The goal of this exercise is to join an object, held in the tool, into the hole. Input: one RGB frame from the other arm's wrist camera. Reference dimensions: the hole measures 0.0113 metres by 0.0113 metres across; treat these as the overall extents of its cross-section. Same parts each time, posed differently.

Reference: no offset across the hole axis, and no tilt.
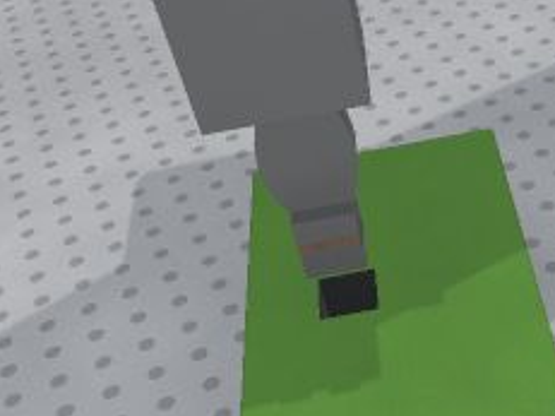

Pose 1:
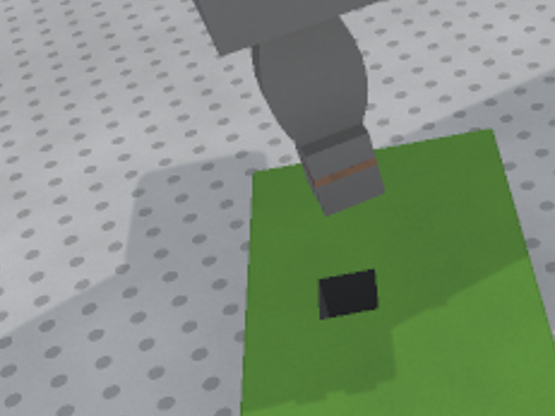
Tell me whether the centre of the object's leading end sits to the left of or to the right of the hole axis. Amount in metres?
Right, 0.0047 m
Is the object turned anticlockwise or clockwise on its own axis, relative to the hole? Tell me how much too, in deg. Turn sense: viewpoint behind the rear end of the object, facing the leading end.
Anticlockwise, 15°

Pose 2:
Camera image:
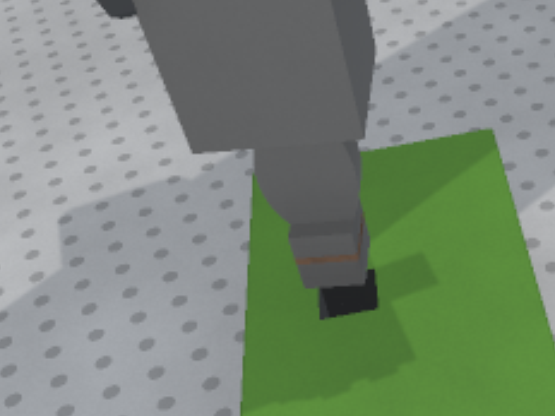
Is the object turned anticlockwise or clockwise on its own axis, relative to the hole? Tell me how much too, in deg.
Clockwise, 9°

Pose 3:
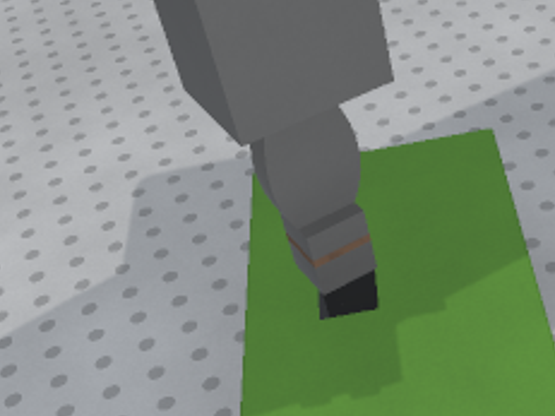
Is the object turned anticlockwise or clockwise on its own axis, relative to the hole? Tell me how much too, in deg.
Anticlockwise, 26°

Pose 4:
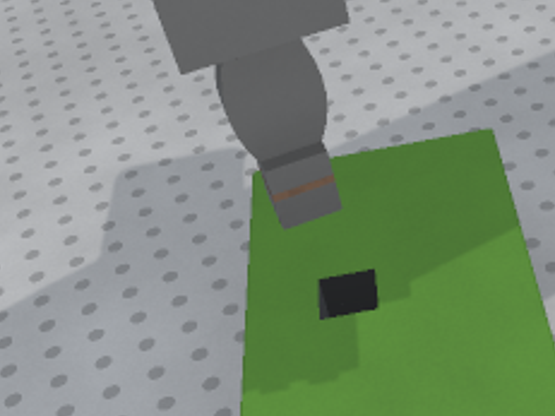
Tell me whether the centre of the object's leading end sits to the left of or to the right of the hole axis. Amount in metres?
Left, 0.0029 m
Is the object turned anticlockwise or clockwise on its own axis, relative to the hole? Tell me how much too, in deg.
Anticlockwise, 15°
